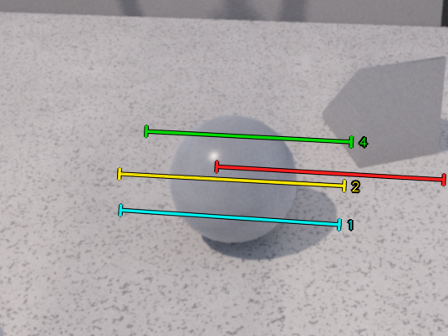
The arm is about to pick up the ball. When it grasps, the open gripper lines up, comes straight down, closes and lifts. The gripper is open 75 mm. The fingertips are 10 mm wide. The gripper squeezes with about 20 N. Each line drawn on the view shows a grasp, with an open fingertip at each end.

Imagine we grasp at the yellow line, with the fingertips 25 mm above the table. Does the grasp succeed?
Yes
